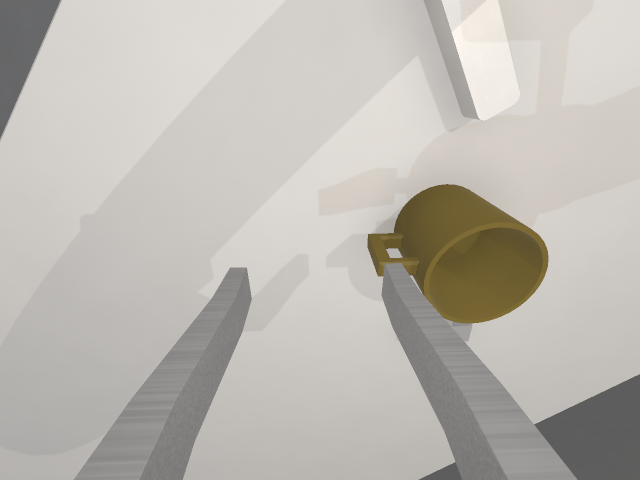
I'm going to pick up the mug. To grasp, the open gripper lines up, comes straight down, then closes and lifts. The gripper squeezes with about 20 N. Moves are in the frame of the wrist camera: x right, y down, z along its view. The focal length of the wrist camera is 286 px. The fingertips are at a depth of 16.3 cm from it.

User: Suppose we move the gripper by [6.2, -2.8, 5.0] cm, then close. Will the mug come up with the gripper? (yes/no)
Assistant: yes

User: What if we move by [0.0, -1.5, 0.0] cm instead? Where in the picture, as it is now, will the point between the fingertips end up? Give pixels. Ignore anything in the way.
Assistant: [316, 255]

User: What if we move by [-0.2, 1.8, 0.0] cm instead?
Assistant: [312, 313]

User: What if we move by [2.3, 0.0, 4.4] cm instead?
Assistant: [349, 272]

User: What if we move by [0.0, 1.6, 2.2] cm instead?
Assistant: [316, 301]
